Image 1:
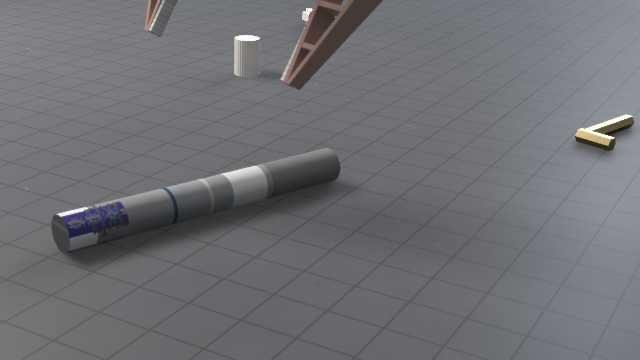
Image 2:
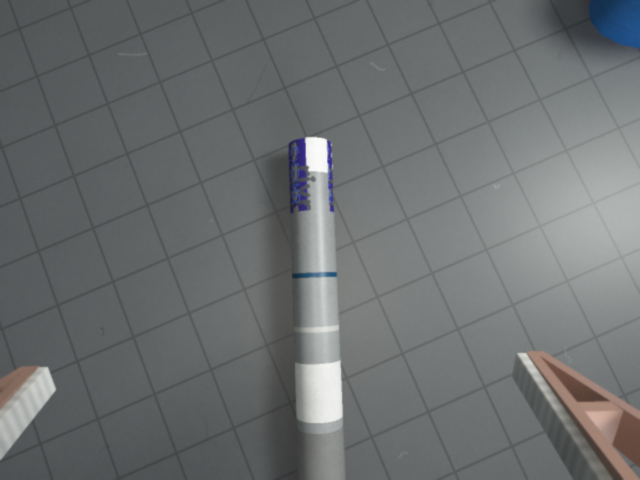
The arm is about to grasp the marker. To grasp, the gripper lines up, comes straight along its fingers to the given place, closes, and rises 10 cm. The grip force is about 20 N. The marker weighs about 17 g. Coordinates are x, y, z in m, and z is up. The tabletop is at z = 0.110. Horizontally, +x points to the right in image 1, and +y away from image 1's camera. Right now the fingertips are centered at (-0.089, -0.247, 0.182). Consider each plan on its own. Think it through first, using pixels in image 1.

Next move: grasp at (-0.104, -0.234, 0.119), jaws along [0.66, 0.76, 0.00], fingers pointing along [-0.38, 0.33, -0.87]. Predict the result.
Open fingertips: (95, 214) and (256, 160)
Their height above the table: 0.009 m
Way in: a finger hits the marker at (101, 206).
Answer: A finger hits the marker on the way in.

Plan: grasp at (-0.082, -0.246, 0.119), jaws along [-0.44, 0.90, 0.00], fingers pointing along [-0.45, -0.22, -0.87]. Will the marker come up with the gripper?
Open fingertips: (194, 163) and (272, 241)
Their height above the table: 0.009 m
Way in: clear.
The fingers overlap it by 0.010 m from their tips.
Width at the pads: 0.016 m
Once gripped, the pads press on it about 15° from head-on.
Weight: about 17 g
Center of mass: (209, 195)
The pads can hold that.
Answer: Yes.
